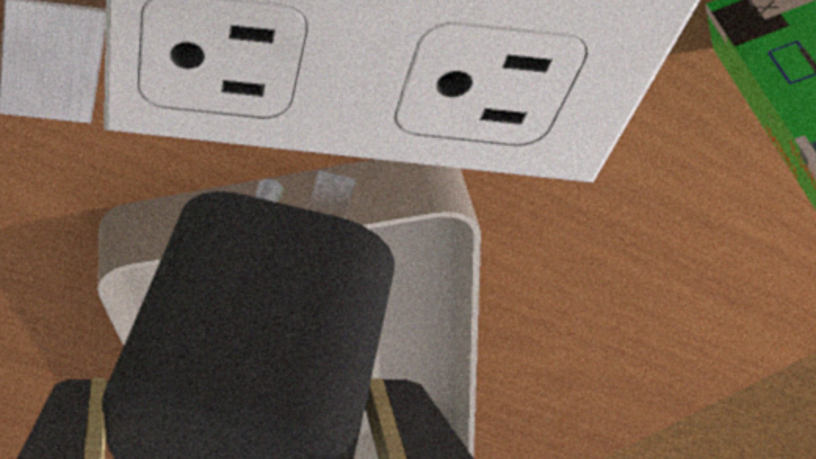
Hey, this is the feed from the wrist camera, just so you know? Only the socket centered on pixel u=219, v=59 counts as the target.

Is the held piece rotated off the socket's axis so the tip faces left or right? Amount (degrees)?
right, 13°
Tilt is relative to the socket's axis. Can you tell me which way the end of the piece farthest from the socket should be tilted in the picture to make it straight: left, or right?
Right
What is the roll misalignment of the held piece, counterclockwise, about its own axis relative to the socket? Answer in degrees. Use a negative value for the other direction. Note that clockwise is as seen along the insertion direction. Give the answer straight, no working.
+3
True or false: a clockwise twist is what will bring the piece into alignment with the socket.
True
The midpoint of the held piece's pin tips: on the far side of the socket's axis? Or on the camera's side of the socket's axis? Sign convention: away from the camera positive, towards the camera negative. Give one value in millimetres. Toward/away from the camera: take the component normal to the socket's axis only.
+14
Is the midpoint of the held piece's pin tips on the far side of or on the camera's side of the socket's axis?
far side
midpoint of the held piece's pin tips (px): (303, 194)
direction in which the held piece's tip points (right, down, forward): [0.31, -0.71, 0.63]
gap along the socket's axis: 20 mm
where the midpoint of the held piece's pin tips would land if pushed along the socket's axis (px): (303, 119)
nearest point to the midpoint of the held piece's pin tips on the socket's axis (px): (213, 133)
